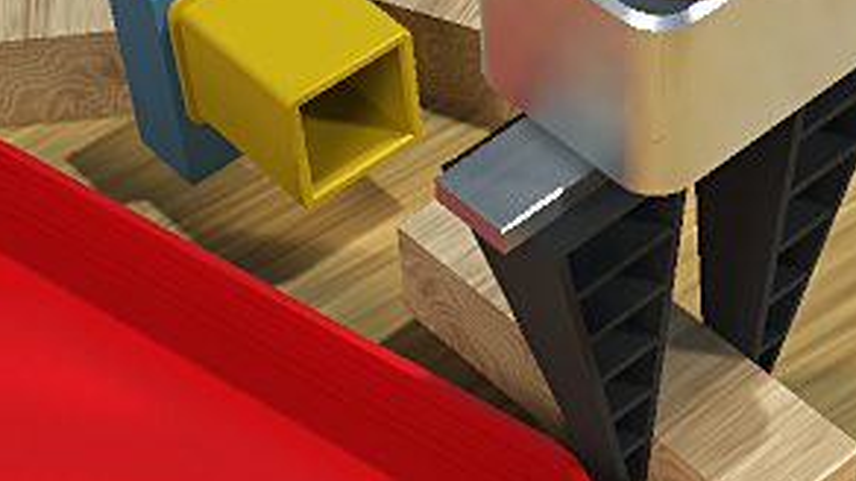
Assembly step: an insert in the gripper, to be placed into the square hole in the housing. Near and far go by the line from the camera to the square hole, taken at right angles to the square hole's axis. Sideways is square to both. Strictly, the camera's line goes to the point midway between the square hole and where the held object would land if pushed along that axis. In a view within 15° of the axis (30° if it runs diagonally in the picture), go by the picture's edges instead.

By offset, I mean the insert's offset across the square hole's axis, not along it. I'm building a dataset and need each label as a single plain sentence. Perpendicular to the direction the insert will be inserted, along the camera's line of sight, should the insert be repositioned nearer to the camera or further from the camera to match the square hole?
It should be repositioned nearer to the camera.

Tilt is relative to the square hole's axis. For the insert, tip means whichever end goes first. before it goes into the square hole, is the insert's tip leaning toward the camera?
yes

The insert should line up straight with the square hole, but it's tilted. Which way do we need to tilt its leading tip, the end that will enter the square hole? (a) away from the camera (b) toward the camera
a

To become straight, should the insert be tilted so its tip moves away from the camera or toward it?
It should be tilted so its tip moves away from the camera.

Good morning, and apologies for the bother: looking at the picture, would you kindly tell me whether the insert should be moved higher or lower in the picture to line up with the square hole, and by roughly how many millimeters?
Higher, by 5.8 mm

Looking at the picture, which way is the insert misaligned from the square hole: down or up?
Down
